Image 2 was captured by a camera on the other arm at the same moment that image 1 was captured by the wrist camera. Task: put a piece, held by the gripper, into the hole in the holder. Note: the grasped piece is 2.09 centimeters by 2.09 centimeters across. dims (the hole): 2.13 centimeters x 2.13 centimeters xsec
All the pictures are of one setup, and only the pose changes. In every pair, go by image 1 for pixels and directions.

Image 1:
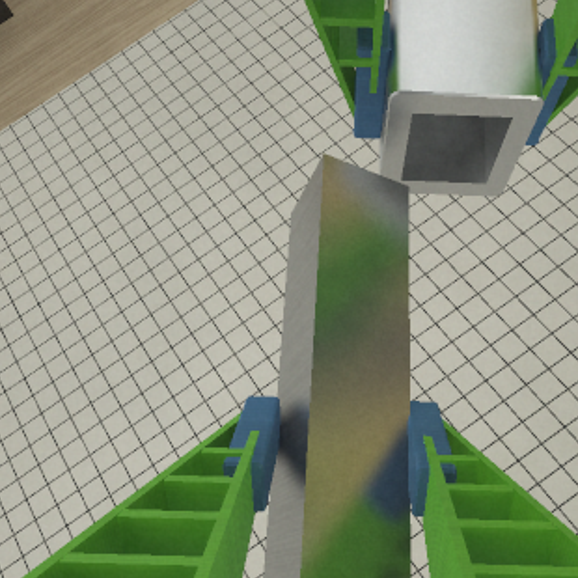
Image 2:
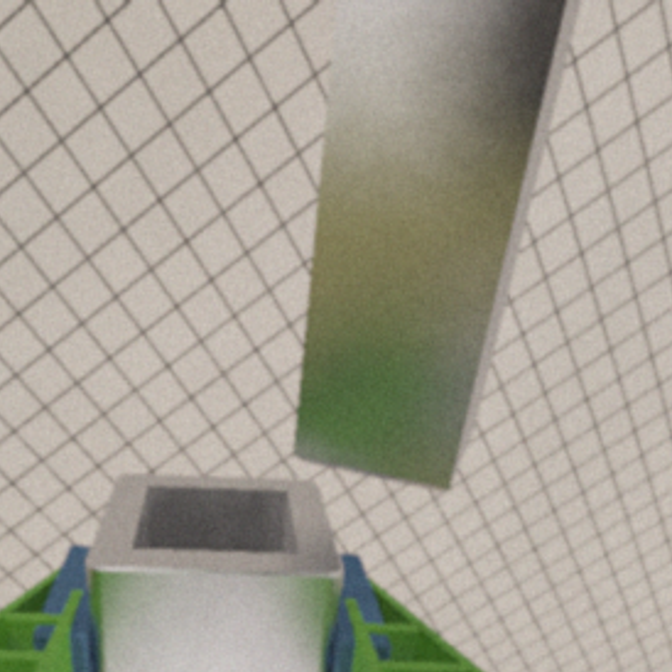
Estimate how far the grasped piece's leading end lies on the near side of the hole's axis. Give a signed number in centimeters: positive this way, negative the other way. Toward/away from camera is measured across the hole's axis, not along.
-0.34
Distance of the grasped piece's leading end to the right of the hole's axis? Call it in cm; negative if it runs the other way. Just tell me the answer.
-2.41
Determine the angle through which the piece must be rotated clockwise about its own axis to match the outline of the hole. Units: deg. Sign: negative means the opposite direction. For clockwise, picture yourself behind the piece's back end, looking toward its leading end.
-23.8
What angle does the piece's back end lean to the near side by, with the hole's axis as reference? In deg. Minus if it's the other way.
5.2
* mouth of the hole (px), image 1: (452, 151)

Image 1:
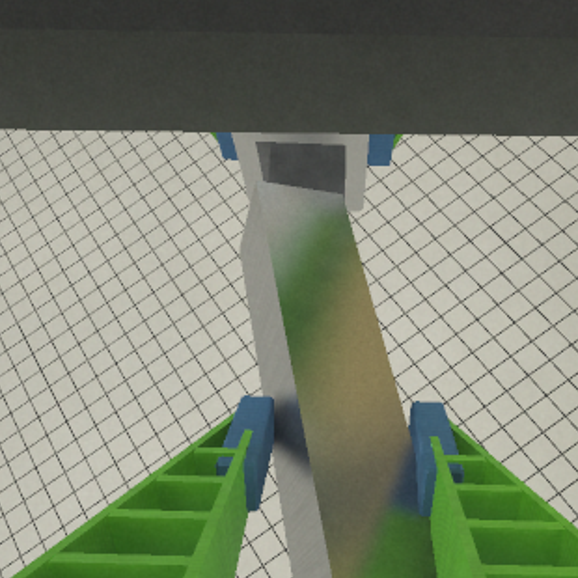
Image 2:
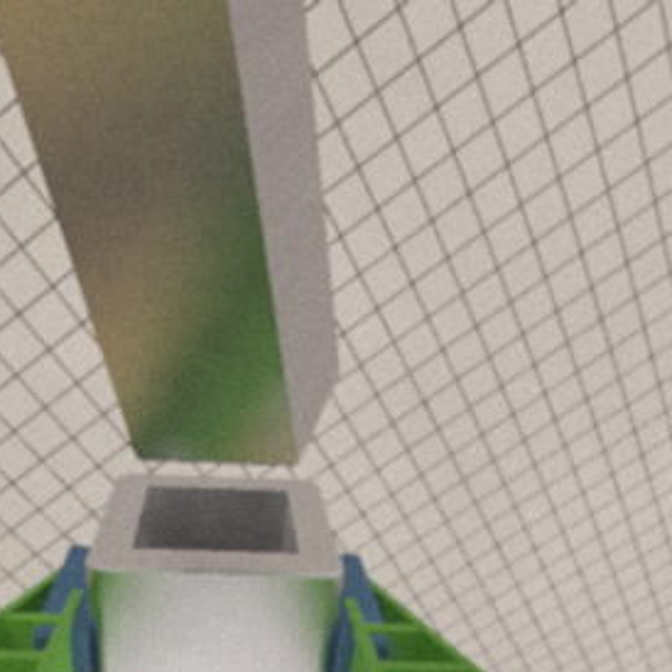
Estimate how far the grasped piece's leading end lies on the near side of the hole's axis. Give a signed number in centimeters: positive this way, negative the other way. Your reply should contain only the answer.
0.09
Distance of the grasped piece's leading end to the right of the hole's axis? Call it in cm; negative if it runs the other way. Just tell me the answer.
-0.31
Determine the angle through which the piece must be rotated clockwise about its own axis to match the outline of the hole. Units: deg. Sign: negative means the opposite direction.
-20.6
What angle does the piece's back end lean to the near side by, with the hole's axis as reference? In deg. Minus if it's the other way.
14.4
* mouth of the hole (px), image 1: (303, 173)

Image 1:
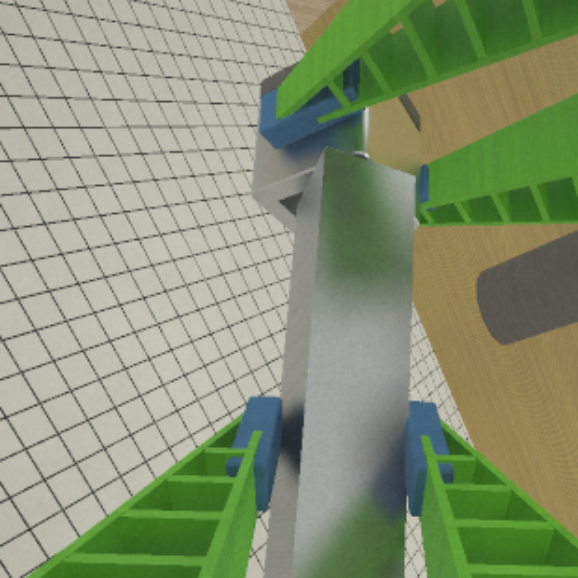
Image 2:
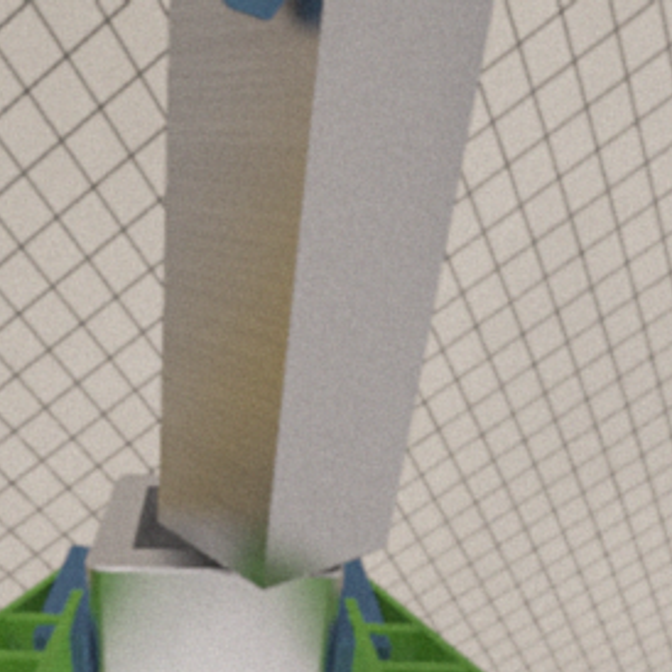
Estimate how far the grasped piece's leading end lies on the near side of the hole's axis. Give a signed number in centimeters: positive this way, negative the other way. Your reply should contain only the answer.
1.06
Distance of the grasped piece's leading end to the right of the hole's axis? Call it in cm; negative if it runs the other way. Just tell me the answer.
0.35
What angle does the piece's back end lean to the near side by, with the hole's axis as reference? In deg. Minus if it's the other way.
1.5
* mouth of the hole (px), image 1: (338, 212)

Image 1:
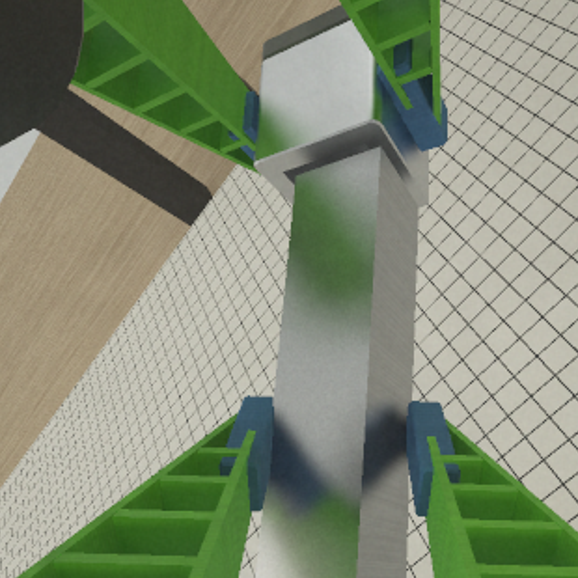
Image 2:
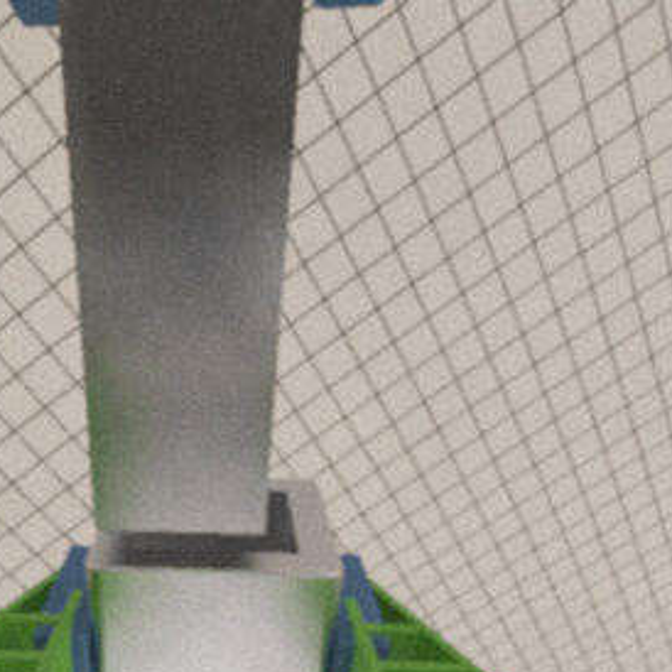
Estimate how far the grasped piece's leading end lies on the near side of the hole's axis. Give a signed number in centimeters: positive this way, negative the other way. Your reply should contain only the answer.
0.35
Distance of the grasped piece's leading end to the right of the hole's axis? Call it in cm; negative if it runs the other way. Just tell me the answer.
0.34
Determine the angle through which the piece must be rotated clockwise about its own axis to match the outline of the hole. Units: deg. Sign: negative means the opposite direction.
0.9
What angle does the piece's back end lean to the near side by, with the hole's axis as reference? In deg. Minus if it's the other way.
3.0
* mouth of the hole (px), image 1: (345, 186)
